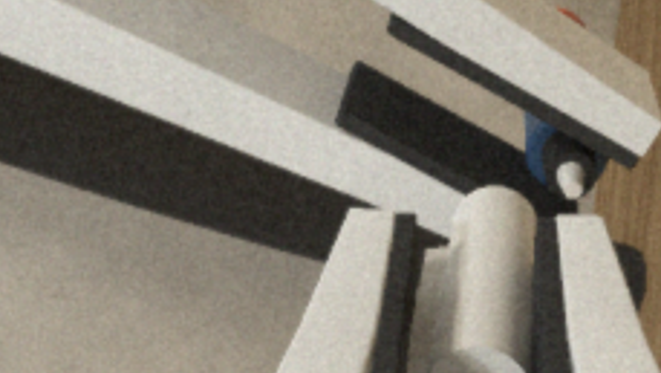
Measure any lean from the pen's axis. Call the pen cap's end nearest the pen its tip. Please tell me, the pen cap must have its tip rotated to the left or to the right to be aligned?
To the left.

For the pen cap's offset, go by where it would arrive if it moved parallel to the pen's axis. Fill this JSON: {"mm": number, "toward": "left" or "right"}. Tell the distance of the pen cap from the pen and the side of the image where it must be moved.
{"mm": 9.3, "toward": "right"}

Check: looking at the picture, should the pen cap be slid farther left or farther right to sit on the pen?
Farther right

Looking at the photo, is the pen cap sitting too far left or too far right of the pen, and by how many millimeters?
Too far left, 9.3 mm
